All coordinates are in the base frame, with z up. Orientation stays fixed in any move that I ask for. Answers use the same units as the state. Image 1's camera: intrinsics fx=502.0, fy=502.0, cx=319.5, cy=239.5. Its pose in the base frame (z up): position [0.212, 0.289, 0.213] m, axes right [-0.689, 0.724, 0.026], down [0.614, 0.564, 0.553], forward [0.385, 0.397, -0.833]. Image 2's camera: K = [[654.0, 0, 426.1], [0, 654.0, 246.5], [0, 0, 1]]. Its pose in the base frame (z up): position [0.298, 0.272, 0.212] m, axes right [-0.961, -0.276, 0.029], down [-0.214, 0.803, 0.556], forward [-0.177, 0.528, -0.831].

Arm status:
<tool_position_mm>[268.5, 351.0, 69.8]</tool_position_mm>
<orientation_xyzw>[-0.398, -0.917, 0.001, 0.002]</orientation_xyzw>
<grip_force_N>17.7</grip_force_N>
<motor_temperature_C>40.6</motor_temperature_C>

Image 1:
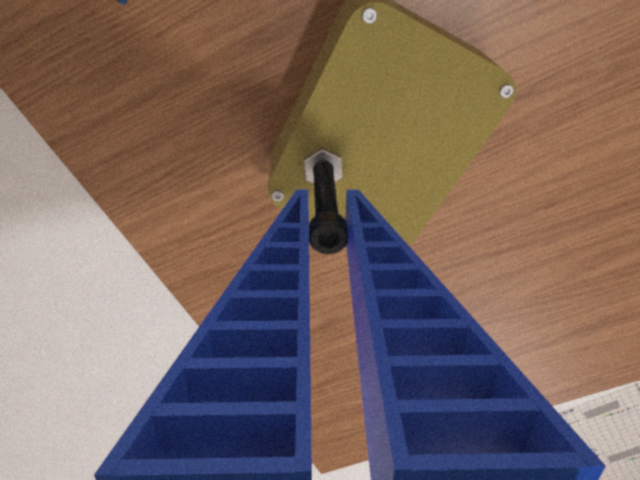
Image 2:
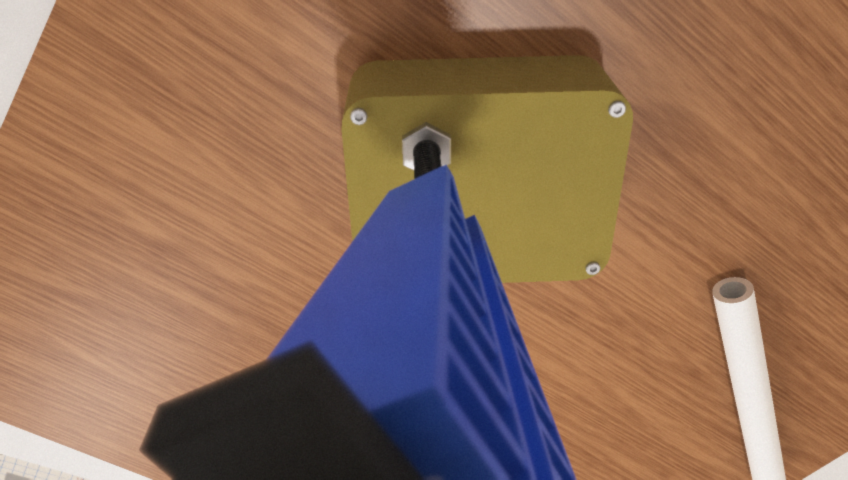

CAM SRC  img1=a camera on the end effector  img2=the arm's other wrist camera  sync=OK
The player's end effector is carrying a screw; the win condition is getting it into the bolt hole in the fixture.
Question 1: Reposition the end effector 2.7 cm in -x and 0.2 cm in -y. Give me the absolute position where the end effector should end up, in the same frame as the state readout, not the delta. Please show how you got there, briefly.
Now at [268.5, 351.0, 69.8]
Move by [-27.0, -2.0, 0.0]
x: 268.5 - 27.0 = 241.5
y: 351.0 - 2.0 = 349.0
z: 69.8 + 0.0 = 69.8
Answer: [241.5, 349.0, 69.8]

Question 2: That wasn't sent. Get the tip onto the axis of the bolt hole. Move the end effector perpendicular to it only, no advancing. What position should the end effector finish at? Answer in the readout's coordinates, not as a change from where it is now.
[268.4, 350.9, 69.8]
